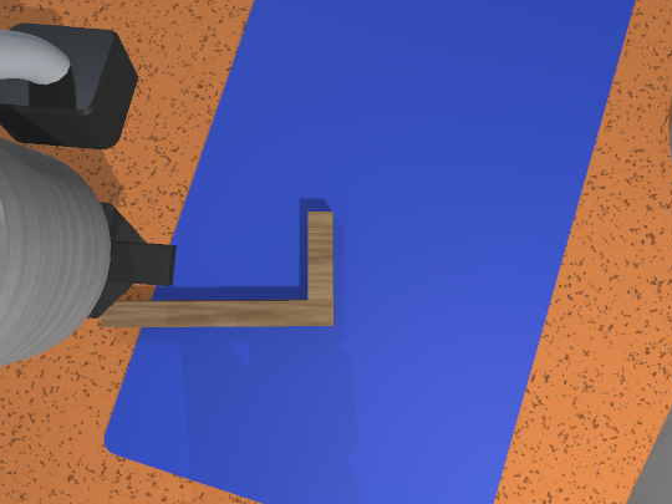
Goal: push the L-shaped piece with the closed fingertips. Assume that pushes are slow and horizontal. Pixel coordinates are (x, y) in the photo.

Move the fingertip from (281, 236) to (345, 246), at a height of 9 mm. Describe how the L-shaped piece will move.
It slides, and turns clockwise by about 15° (seen from above).
